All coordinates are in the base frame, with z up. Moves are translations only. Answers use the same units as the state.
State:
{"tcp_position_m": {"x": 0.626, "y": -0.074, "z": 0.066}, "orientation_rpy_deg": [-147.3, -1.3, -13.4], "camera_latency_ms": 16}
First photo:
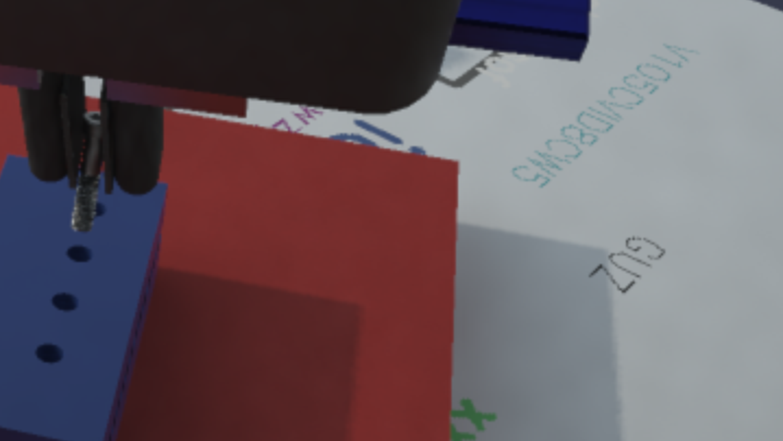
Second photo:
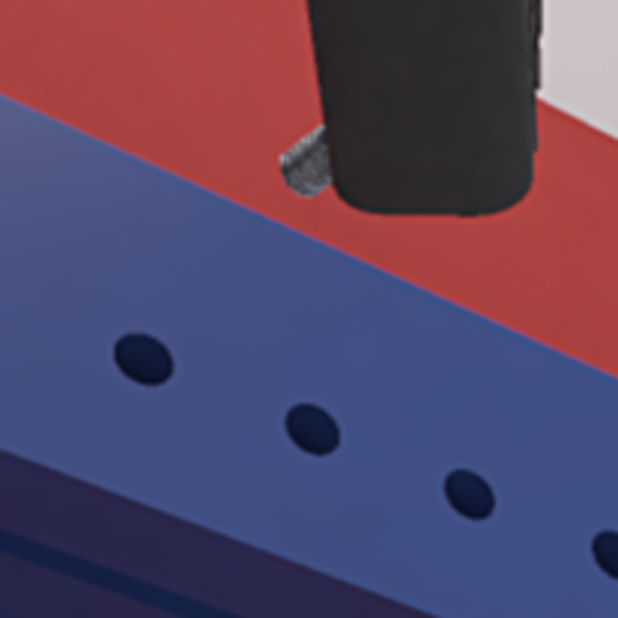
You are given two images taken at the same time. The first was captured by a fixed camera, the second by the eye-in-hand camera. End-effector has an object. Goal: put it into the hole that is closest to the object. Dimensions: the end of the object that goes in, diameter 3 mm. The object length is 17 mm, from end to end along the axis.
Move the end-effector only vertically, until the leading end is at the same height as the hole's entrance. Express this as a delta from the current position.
{"x": 0.000, "y": 0.000, "z": -0.023}
